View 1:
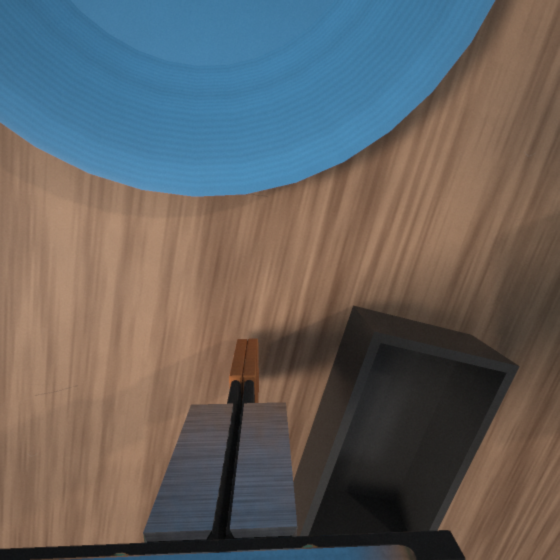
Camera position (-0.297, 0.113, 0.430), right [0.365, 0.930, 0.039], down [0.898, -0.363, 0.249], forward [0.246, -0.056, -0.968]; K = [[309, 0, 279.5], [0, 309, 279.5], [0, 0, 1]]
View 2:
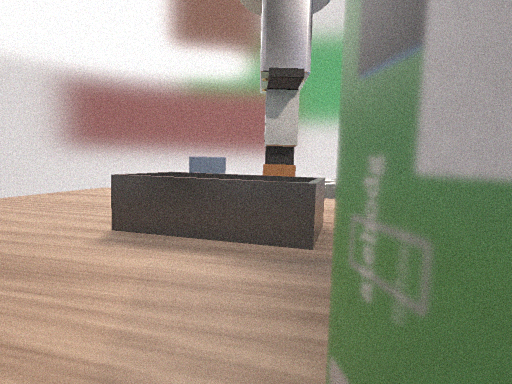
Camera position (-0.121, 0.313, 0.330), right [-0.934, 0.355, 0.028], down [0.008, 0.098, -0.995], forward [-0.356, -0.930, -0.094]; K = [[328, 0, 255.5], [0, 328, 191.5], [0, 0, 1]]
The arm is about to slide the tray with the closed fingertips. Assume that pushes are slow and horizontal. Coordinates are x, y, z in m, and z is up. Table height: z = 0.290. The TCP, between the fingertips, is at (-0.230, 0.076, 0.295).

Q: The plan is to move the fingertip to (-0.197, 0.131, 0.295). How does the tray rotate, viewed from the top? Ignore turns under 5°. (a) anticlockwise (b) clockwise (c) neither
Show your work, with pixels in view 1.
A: The push goes from (248, 362) to (375, 380).
In view 1, it goes mostly right.
The center of mass is at (384, 428). Projected to the push's height, it's at (380, 420).
The push's line passes above the center of mass.
Pushing right, above the center of mass, turns it clockwise.
Answer: b
